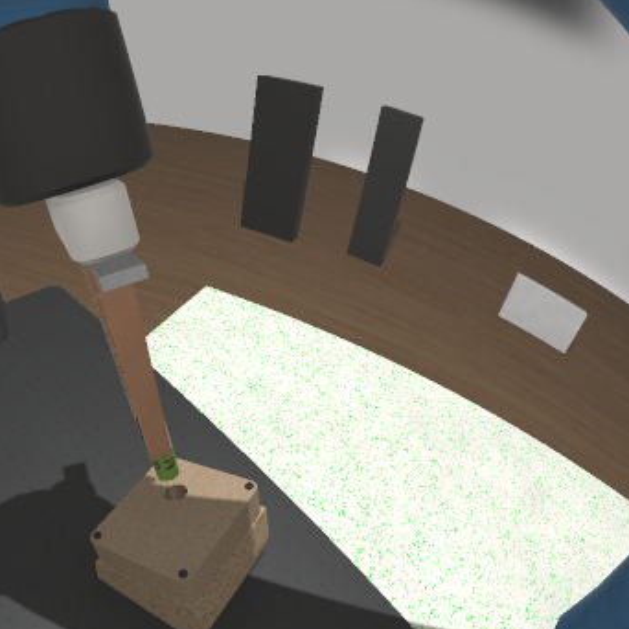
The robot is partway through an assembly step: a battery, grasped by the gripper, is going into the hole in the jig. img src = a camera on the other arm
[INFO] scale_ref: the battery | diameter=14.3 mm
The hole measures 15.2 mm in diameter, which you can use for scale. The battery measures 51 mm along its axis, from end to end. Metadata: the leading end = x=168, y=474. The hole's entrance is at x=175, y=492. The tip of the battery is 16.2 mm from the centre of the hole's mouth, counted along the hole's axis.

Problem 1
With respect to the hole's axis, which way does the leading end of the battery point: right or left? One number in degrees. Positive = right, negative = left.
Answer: 0
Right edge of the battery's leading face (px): x=179, y=471
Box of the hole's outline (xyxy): [164, 484, 187, 500]
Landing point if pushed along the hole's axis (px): x=173, y=493
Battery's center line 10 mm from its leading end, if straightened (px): x=164, y=462
